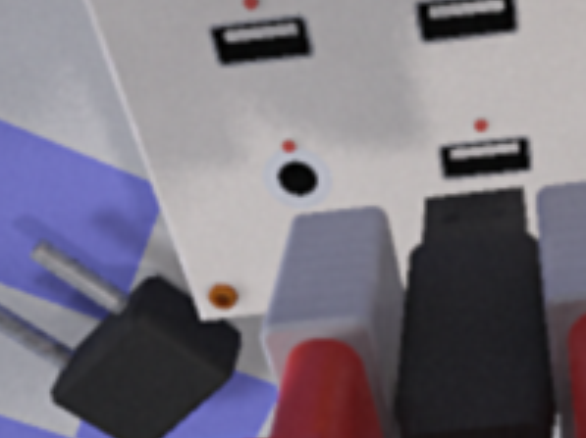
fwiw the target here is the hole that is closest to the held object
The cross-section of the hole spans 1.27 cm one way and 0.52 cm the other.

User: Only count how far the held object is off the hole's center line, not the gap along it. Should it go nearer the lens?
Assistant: No
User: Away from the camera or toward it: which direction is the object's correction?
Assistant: Away from the camera.
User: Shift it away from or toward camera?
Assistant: Away
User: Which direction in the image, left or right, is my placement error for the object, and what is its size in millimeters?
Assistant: Left, 1.2 mm
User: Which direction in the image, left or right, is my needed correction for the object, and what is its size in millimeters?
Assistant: Right, 1.2 mm
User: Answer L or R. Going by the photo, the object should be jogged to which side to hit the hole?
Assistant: R
